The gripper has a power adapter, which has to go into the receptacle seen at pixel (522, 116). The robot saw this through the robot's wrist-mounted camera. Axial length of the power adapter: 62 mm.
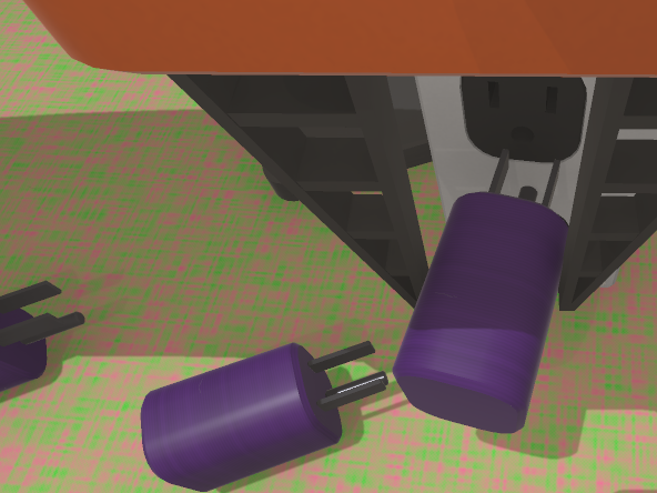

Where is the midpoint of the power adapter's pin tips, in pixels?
[530, 176]
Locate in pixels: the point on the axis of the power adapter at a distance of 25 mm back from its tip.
[505, 258]
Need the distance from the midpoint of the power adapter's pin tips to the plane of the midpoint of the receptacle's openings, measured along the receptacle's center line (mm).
2.3 mm
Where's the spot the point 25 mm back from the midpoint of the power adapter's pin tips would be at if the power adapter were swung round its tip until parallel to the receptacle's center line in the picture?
[515, 259]
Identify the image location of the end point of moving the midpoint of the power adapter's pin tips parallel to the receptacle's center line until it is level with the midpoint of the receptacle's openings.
[531, 169]
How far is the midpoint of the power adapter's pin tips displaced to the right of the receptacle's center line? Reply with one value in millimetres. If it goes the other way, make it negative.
4.6
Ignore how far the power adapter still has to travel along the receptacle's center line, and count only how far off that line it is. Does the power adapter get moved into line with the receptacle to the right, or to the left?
left
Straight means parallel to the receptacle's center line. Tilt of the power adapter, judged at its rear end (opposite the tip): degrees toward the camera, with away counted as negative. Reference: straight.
-2.1°
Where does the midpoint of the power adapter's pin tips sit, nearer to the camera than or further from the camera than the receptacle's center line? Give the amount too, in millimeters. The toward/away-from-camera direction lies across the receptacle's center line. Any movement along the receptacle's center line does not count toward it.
further, 16.8 mm
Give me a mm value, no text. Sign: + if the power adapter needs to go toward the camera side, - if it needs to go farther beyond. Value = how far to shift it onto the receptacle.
16.8
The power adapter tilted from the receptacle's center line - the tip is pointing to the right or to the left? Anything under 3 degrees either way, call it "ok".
right
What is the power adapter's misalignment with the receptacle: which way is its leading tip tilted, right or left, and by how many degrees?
Right, 5.3 degrees
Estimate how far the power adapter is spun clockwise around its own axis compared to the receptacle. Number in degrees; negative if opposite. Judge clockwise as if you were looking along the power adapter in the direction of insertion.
2.0
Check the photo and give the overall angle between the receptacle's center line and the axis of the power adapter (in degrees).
5.7 degrees
